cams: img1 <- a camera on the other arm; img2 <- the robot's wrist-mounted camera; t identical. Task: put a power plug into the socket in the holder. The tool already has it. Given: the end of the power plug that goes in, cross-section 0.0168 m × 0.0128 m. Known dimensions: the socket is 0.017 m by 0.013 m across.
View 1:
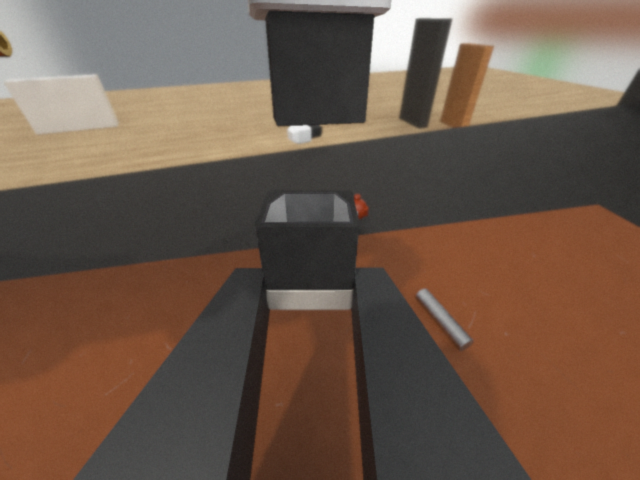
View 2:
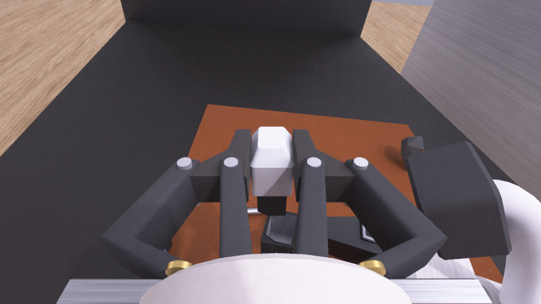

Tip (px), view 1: (315, 119)
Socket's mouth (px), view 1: (308, 206)
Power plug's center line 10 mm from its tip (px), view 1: (315, 60)
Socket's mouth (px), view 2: (280, 227)
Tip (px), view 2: (271, 201)
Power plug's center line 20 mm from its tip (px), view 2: (271, 171)
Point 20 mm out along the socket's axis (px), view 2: (283, 202)
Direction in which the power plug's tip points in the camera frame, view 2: [0.00, 0.76, 0.65]
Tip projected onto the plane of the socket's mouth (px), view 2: (270, 222)
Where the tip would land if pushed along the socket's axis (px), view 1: (316, 194)

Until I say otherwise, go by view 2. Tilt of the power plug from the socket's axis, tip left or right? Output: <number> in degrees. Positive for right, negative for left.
1.4

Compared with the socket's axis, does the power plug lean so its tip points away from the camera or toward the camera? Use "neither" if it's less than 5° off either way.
neither

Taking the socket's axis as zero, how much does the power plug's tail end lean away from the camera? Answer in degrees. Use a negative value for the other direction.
0.7

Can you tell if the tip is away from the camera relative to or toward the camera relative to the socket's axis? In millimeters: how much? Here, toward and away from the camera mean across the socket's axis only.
2 mm away

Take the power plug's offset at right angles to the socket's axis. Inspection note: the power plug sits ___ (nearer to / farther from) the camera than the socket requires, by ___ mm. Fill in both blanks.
Farther from, 2 mm

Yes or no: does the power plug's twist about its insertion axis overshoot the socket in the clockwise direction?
No

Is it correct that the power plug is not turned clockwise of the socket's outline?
Yes

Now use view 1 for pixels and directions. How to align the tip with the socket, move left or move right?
Left

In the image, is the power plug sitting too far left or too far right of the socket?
Right

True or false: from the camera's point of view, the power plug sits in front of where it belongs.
False

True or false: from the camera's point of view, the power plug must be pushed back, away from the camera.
False
